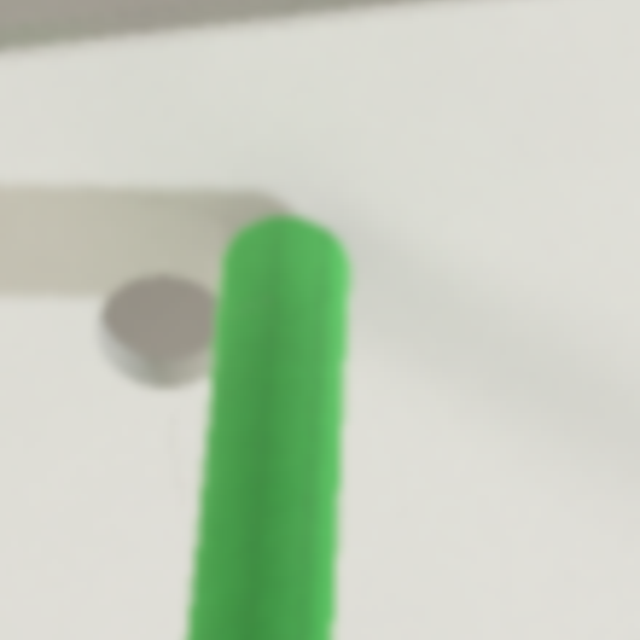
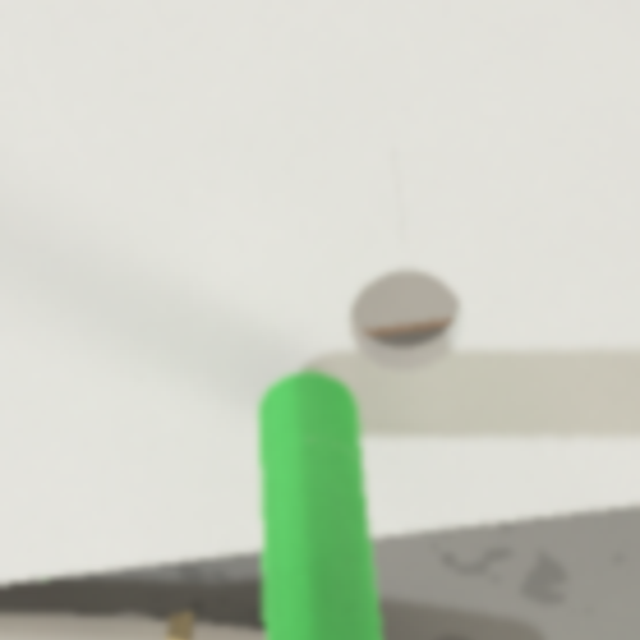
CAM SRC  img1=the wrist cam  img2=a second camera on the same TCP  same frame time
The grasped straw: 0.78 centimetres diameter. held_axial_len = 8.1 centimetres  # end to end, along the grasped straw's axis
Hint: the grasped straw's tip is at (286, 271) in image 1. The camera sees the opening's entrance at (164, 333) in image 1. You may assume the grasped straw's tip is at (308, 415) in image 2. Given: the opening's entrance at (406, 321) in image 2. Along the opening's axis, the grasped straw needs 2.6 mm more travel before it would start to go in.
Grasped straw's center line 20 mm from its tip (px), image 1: (270, 485)
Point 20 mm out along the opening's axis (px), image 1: (154, 544)
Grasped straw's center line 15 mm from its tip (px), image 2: (316, 542)
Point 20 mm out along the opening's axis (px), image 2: (414, 488)
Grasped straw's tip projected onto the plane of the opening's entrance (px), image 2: (308, 395)
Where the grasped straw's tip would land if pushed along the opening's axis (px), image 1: (286, 246)
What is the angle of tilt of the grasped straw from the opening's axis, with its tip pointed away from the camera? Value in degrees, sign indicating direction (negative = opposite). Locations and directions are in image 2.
0
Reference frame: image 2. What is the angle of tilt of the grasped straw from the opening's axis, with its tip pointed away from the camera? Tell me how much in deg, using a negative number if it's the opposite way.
0
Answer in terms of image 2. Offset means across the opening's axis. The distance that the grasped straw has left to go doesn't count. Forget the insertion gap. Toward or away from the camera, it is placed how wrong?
Too far away from the camera
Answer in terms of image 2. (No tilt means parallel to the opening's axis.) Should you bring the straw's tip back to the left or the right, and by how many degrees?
The right, 2°
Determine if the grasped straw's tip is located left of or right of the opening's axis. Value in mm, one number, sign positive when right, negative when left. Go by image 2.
-7.6
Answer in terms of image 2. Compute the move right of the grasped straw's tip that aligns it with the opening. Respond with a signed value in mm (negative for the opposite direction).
+7.6
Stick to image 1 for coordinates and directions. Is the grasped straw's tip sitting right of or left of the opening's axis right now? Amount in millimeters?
7.3 mm right
